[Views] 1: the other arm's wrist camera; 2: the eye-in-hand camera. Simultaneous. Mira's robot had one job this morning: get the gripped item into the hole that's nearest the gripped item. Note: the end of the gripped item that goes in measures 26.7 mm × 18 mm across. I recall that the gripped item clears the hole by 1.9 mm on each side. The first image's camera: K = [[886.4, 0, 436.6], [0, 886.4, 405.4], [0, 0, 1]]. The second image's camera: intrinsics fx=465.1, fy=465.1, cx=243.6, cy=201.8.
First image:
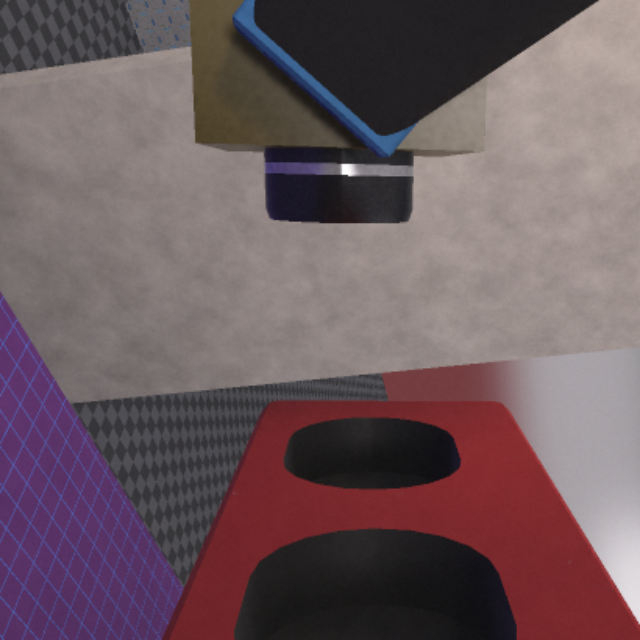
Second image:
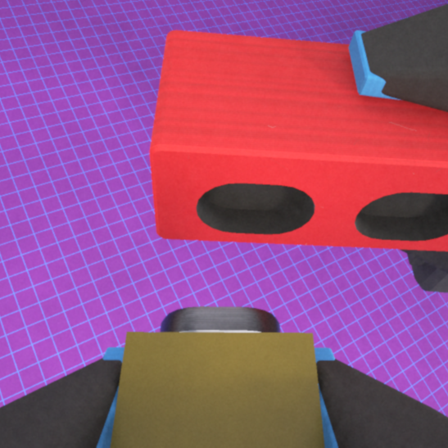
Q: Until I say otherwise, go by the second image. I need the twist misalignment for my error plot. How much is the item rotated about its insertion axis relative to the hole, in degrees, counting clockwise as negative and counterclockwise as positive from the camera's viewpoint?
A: 3°
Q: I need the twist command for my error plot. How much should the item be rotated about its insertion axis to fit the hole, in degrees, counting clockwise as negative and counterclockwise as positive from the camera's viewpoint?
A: -3°
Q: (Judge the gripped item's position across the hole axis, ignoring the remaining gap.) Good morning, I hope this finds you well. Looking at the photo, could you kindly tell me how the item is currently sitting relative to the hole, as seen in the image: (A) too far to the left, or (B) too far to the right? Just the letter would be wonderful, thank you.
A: A
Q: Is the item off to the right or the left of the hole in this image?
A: The left
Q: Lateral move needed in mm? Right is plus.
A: 9 mm
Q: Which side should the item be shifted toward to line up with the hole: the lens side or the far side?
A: the lens side
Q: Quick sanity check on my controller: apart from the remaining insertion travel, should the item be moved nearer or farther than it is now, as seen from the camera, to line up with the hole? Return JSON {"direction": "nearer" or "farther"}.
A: {"direction": "nearer"}
